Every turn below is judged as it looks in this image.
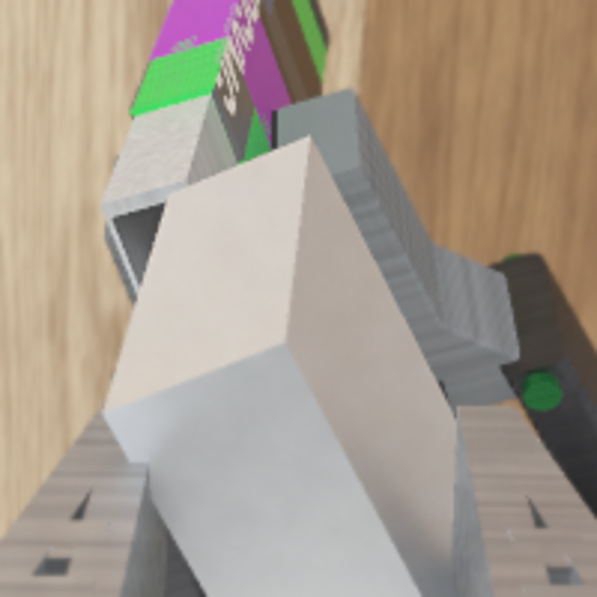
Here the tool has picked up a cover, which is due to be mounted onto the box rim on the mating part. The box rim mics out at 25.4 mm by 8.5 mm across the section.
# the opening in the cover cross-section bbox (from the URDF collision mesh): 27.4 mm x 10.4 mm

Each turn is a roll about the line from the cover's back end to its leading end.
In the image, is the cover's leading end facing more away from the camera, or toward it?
Away

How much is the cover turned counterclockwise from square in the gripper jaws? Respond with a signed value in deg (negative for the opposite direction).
26.0

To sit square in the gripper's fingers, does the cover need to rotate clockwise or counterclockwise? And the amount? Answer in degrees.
26.0° clockwise
